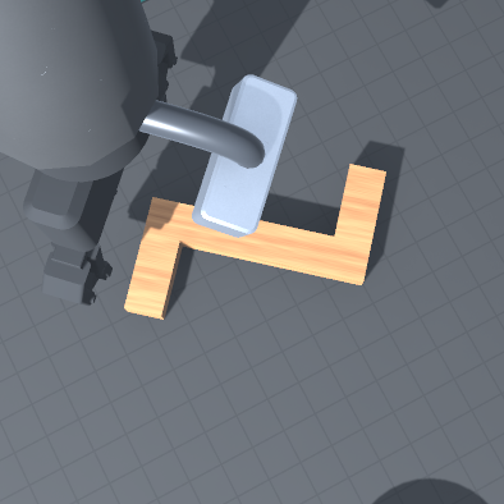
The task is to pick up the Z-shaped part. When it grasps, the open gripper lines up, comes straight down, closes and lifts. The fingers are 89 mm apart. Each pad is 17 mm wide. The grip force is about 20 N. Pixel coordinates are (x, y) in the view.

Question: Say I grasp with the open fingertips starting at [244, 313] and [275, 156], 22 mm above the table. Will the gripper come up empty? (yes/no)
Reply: yes
